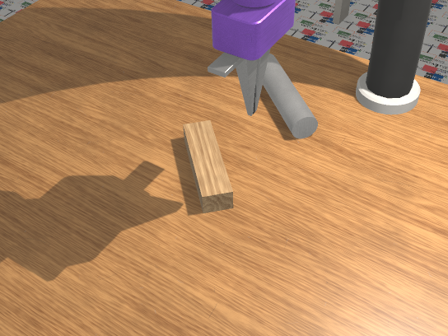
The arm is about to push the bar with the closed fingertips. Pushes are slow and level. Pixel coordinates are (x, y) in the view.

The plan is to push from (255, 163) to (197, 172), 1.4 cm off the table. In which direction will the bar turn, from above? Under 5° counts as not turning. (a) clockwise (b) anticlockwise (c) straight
a
